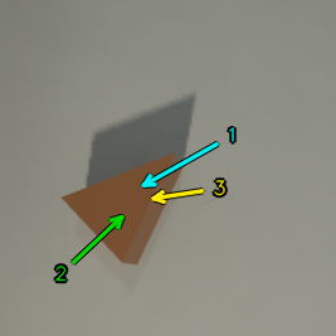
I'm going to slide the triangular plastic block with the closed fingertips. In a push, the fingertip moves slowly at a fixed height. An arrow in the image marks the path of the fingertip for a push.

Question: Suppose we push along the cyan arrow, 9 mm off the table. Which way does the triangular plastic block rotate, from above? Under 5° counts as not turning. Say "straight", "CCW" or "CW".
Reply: CCW
